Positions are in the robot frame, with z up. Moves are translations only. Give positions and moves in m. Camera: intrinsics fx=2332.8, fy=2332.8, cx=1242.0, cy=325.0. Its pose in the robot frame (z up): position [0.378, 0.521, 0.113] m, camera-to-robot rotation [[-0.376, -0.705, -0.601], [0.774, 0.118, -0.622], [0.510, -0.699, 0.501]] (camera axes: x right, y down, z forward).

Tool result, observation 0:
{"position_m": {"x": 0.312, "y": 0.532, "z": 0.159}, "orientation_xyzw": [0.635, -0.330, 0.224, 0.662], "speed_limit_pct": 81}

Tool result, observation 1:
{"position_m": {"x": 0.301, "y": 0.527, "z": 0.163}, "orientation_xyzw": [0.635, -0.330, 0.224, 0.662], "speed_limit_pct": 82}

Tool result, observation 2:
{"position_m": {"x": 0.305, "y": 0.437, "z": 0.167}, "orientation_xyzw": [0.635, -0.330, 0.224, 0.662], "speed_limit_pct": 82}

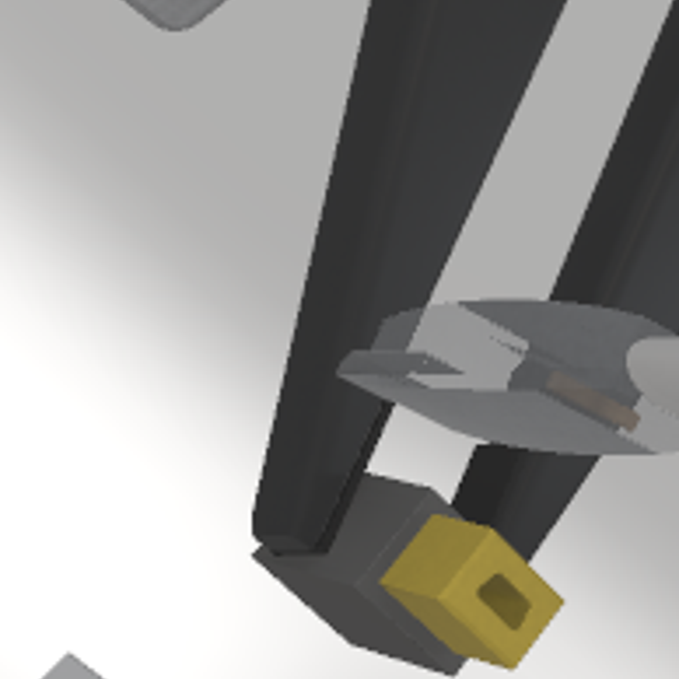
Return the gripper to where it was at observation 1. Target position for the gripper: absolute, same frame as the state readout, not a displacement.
{"x": 0.301, "y": 0.527, "z": 0.163}

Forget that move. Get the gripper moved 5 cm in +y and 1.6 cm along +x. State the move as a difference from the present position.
{"x": 0.016, "y": 0.050, "z": 0.000}

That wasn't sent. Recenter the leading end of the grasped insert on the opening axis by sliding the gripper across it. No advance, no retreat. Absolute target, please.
{"x": 0.279, "y": 0.437, "z": 0.165}

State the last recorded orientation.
[0.635, -0.330, 0.224, 0.662]
